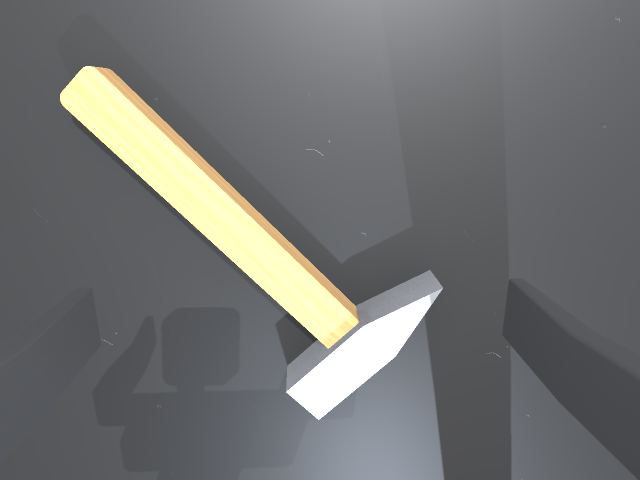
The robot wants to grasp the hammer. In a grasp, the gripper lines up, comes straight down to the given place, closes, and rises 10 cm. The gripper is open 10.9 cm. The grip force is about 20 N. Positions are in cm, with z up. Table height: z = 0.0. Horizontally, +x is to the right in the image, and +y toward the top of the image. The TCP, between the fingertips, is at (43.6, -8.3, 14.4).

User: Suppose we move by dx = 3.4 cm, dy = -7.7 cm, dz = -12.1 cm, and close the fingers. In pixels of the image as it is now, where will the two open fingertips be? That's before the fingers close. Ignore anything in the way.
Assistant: (267, 341) and (459, 336)

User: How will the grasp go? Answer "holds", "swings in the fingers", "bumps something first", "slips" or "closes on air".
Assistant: holds

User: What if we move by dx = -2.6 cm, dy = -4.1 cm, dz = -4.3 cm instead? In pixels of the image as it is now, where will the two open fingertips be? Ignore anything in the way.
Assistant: (90, 365) and (380, 358)

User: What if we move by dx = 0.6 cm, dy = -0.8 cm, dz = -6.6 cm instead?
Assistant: (181, 260) and (449, 255)

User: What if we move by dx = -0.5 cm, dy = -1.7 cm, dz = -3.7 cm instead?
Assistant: (134, 314) and (443, 306)

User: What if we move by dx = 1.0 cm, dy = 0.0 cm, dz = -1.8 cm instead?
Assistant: (156, 289) and (513, 282)
